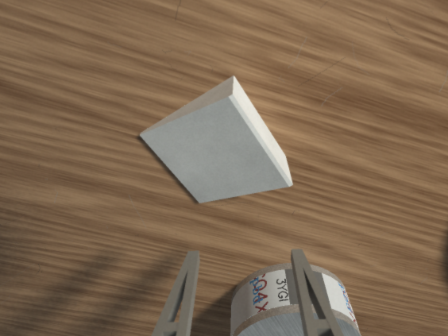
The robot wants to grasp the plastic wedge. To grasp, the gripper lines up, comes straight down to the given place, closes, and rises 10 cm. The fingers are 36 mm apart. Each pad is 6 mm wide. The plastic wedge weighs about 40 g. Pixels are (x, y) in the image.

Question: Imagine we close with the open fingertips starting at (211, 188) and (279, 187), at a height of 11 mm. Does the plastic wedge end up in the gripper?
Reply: No.
